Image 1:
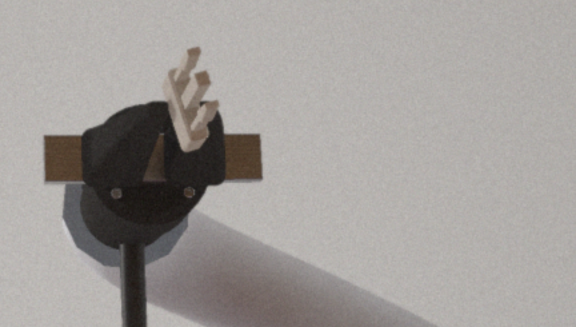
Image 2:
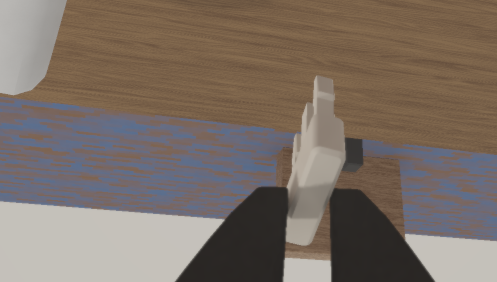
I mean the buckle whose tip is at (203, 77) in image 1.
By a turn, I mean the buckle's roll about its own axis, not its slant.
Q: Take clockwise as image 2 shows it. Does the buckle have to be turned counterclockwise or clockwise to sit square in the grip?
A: counterclockwise
